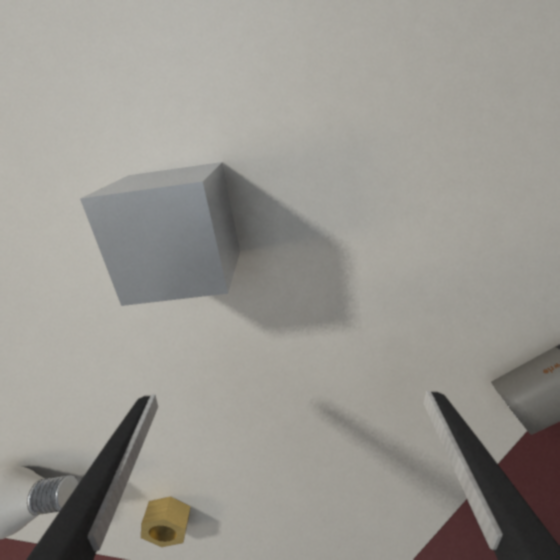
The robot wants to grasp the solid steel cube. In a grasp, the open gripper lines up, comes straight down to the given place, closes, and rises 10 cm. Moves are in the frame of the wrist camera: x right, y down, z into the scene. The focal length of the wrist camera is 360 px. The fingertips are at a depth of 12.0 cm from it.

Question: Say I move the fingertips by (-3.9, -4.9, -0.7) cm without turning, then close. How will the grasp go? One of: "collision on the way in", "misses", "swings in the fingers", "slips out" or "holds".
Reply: holds
